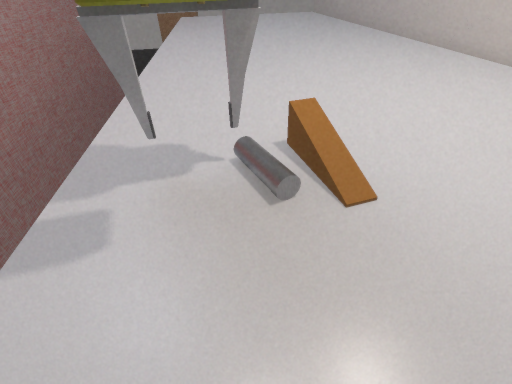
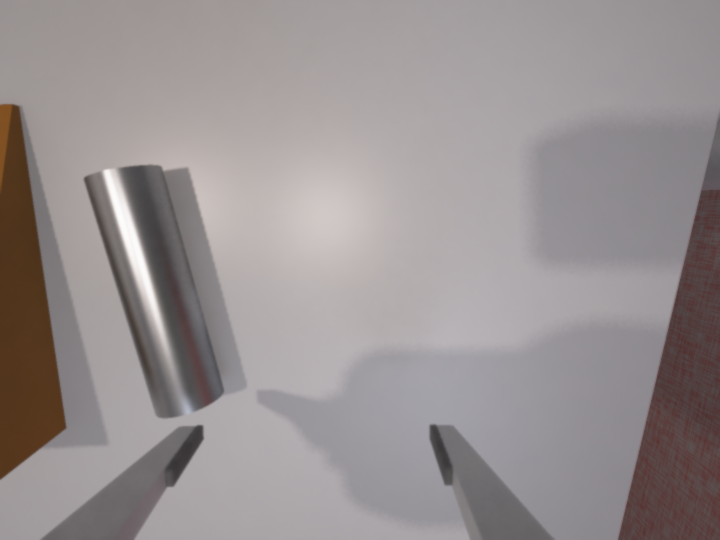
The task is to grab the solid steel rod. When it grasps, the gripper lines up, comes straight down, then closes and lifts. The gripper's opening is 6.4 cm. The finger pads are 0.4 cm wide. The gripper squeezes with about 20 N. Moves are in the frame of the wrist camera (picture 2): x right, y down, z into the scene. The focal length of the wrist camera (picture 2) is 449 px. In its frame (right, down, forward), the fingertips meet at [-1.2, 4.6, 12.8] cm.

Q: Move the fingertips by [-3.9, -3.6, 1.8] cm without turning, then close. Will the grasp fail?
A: No
